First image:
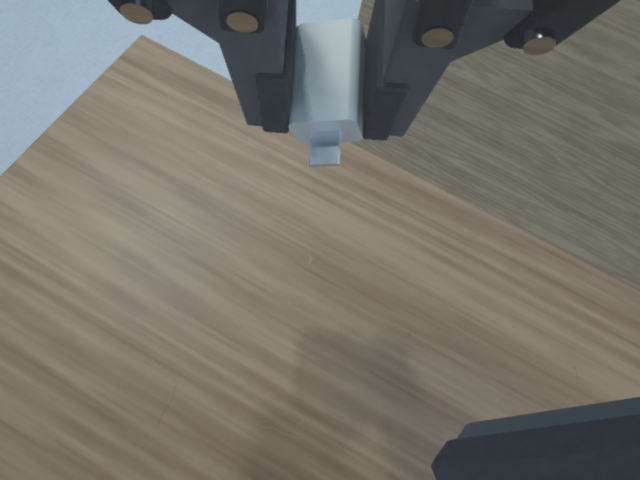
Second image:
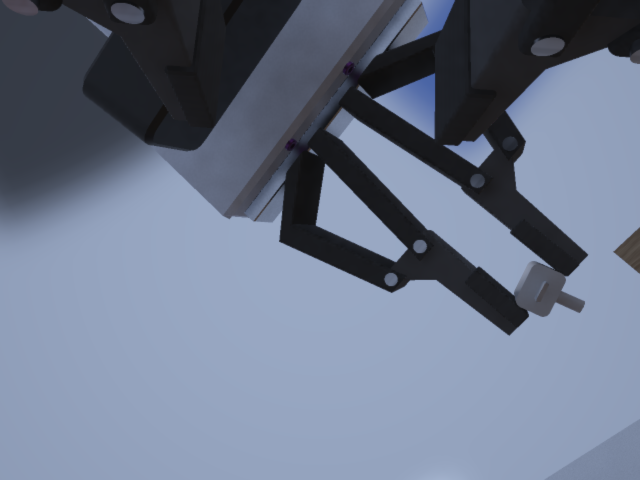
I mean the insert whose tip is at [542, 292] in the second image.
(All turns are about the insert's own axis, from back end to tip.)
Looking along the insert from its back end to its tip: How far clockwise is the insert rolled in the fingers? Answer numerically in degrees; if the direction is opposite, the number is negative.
+16
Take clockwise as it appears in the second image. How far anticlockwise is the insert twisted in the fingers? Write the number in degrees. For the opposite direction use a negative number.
+16
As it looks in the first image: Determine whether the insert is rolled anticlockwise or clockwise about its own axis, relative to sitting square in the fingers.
anticlockwise
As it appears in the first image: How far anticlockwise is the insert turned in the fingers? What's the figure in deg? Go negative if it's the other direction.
+16
